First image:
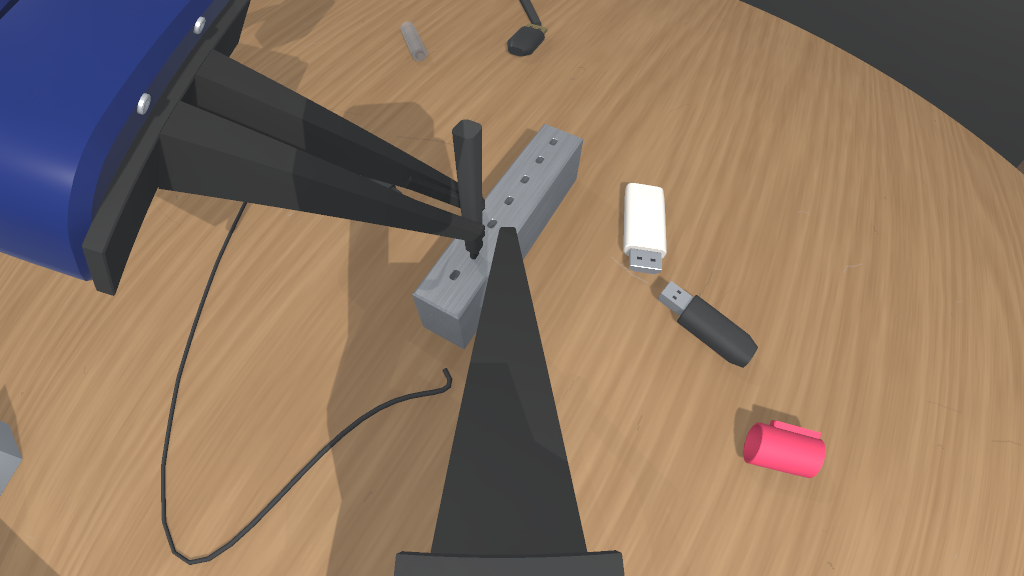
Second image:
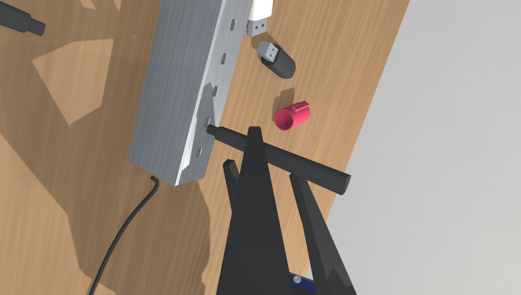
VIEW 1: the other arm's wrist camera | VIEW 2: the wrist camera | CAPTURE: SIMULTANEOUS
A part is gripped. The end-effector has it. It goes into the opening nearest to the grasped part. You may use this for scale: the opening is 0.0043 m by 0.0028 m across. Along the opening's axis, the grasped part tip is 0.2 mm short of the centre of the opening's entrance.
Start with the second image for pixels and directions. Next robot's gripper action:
Move the part 2.0 mm toward the top of the picture and 2.6 mm to the near side. Then guide it straight in.
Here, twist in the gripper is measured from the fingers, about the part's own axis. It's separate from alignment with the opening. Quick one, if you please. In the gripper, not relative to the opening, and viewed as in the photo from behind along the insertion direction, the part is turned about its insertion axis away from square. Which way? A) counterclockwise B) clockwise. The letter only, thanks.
B
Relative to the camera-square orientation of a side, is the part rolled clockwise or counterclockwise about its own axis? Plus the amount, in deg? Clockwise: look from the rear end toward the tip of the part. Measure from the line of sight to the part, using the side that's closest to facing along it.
Unclear from this view: probably between 17.0° clockwise and 30.0° counterclockwise. A closer look or another angle would help.
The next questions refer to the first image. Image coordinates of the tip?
(474,255)
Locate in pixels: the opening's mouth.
(474,248)
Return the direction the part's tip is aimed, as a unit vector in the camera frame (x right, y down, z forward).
[-0.03, 0.50, 0.86]
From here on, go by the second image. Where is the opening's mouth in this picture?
(206,122)
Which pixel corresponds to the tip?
(208,128)
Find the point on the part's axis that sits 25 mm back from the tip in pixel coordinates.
(260,149)
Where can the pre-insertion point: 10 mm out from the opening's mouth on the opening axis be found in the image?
(226,131)
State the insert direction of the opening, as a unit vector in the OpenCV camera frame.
[-0.84, -0.37, 0.40]
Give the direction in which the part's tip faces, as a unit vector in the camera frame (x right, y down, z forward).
[-0.85, -0.35, 0.41]
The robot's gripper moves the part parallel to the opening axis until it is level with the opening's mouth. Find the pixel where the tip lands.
(208,128)
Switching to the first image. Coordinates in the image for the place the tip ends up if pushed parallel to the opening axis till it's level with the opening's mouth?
(474,255)
